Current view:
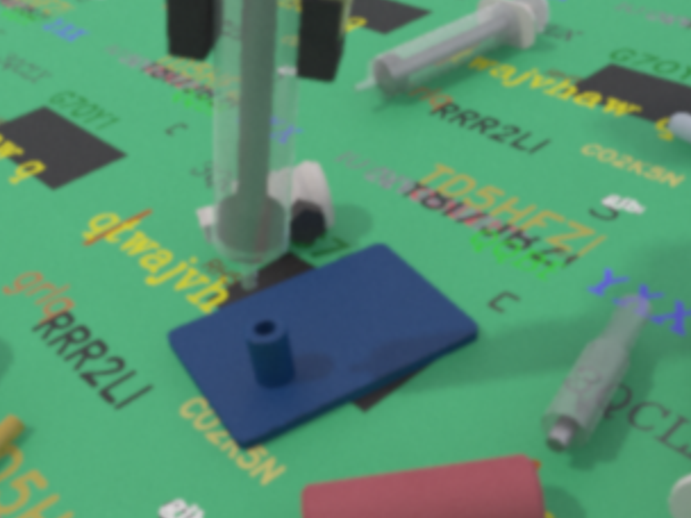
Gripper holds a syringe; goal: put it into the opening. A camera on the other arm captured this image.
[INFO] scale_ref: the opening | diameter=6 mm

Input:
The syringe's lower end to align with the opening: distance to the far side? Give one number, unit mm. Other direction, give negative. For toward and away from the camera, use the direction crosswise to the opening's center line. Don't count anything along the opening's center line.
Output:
4

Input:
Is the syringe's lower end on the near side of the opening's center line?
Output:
yes

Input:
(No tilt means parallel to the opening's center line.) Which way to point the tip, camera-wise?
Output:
Toward the camera.

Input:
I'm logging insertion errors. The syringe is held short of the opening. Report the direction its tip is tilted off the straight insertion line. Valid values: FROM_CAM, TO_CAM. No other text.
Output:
FROM_CAM

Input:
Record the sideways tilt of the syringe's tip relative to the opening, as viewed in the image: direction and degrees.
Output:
Left, 11.9°

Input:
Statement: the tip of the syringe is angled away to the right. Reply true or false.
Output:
false
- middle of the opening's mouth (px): x=265, y=328
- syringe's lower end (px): x=248, y=285
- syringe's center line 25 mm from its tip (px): x=252, y=194
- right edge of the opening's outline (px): x=276, y=325
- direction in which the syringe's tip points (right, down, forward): [-0.12, 0.72, 0.68]
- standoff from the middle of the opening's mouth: 17 mm
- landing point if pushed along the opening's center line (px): x=260, y=338
